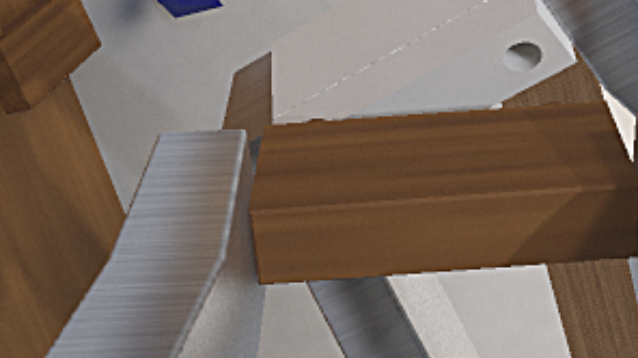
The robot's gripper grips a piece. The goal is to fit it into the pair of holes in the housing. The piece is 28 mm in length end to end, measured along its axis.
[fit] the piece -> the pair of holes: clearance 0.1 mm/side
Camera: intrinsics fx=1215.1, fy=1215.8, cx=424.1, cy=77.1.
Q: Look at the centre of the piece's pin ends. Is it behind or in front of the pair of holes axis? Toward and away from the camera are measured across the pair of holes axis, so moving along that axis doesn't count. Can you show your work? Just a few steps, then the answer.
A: Leading end at x=435, y=124, pair of holes at x=421, y=110
Gap along the axis ≈ 1.3 mm
Pushed straight in, it lands at x=434, y=117
Its miss has a component of 8.0 px away from the viewer
Scale that way ≈ 5.34 px/mm
Offset = 8.0 / 5.34 = 1.5 mm
Final answer: Behind
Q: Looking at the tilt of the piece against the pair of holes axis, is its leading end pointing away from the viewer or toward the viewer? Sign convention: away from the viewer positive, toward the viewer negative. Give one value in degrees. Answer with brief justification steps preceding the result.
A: If it were straight, the piece would be seen about 45° from end-on
It's seen about 26° from end-on
Its back end leans 45 - 26 = 19° toward the viewer, so its leading end points away from the viewer
Final answer: 19
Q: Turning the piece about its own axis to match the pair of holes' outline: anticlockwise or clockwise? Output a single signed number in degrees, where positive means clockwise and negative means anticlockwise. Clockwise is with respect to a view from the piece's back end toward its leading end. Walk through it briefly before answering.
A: Across its leading end, its midline runs from x=300, y=133 to x=569, y=114
Matched to the pair of holes, that would run from x=325, y=193 to x=549, y=52
So it's rolled about 31° clockwise
Final answer: -31
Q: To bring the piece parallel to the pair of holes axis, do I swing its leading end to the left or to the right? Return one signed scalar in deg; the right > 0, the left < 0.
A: -1
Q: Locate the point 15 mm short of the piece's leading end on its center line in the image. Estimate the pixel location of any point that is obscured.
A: x=441, y=178
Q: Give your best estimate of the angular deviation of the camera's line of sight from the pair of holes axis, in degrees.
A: 44°
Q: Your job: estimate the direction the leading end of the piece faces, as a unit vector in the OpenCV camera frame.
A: [-0.04, -0.40, 0.91]
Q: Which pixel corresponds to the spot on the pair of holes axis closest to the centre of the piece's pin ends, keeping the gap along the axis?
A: x=422, y=117
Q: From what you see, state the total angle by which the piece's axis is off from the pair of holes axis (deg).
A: 19°
